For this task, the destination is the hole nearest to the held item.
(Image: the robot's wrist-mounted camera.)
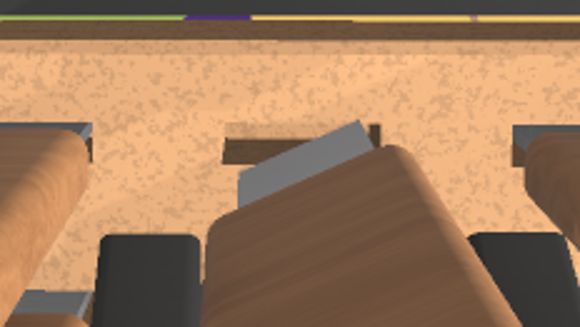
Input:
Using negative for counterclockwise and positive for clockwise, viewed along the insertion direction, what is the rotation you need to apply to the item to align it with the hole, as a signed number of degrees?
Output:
+25°
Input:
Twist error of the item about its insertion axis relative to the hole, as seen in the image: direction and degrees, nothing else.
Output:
counterclockwise 25°
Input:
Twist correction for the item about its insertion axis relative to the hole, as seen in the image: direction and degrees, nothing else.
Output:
clockwise 25°
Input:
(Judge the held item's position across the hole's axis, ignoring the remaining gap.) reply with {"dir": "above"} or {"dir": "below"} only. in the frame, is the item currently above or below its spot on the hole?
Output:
{"dir": "below"}
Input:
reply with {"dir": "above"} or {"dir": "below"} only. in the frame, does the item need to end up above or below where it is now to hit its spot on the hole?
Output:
{"dir": "above"}
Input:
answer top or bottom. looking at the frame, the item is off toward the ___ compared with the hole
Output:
bottom
